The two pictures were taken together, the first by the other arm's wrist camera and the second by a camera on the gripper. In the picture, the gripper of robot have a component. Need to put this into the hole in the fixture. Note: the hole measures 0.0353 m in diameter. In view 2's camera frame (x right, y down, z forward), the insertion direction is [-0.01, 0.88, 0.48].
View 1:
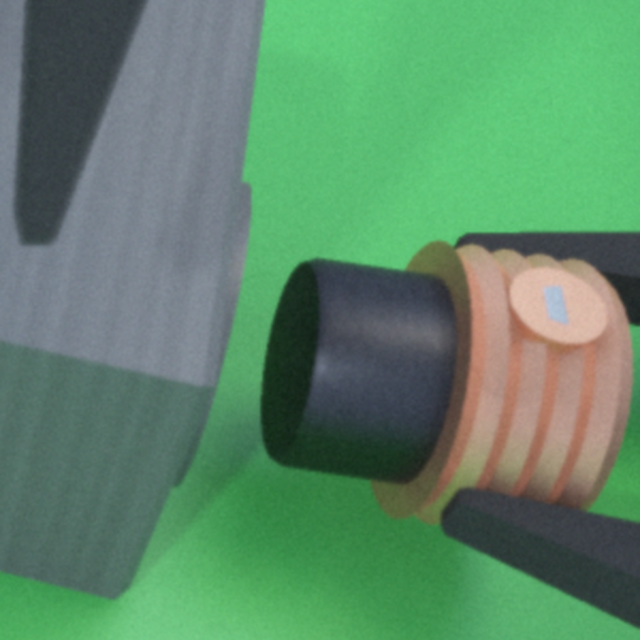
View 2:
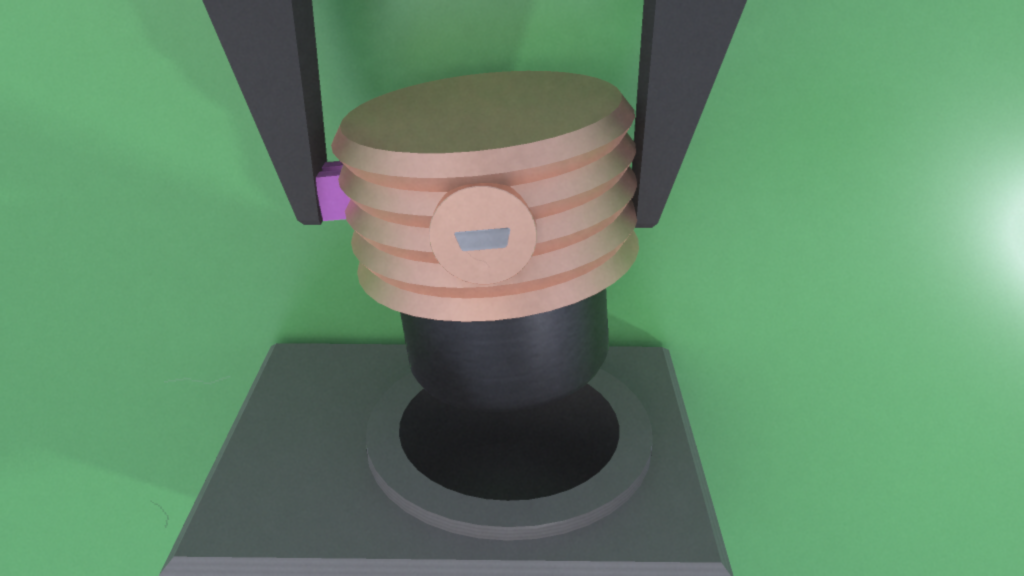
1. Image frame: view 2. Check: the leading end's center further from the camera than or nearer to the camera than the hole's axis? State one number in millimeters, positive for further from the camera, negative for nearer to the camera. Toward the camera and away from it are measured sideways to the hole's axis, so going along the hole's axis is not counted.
1.8

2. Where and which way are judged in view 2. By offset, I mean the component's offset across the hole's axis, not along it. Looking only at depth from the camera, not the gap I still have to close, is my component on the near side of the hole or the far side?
It's on the far side.

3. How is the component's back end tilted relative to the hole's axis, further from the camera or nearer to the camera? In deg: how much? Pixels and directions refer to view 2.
1 degree further

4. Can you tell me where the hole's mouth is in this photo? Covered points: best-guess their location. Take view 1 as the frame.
x=209, y=335

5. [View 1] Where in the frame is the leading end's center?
x=288, y=360

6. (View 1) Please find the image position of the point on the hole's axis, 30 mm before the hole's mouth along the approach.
x=418, y=381

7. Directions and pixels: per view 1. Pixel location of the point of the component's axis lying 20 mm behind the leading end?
x=426, y=381

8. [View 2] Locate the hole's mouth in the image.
x=509, y=424

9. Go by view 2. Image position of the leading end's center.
x=509, y=355

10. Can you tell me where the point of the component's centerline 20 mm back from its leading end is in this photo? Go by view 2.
x=496, y=239

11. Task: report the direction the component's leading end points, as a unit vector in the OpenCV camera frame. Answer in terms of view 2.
[0.10, 0.88, 0.46]

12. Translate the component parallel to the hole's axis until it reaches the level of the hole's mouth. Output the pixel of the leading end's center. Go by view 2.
x=509, y=417

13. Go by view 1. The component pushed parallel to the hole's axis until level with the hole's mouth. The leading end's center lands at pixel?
x=206, y=342
